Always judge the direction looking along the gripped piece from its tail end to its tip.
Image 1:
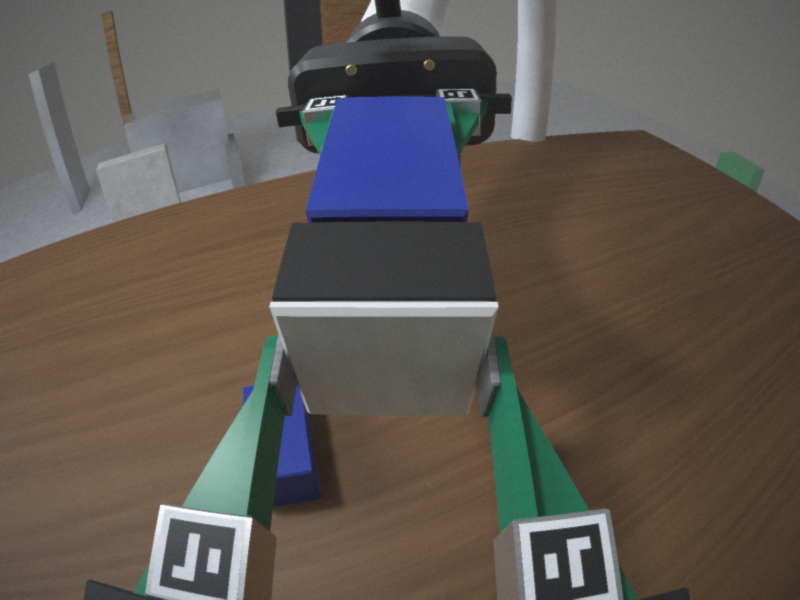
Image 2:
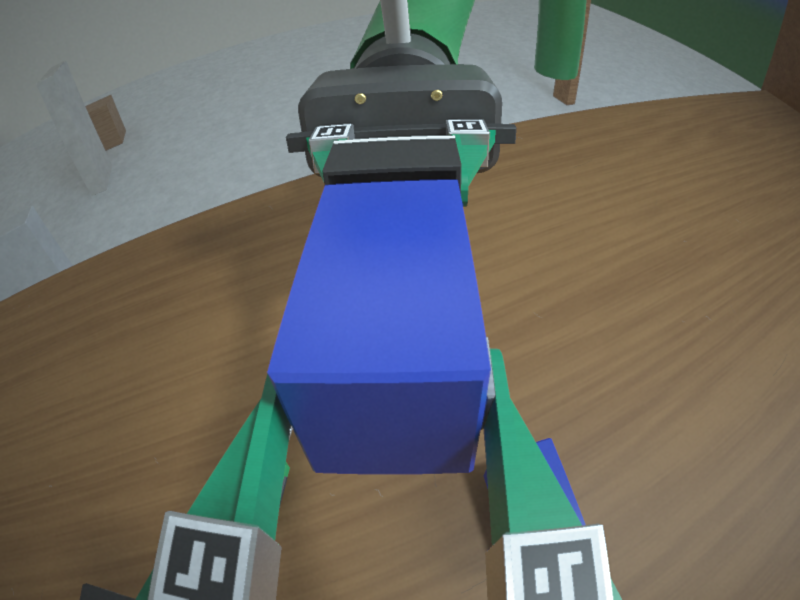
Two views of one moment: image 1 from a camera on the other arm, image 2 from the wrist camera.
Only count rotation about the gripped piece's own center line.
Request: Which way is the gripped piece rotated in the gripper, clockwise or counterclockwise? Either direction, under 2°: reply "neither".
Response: Counterclockwise

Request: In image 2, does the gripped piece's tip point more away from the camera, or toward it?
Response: Away

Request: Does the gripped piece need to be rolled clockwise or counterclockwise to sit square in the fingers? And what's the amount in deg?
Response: 4° clockwise
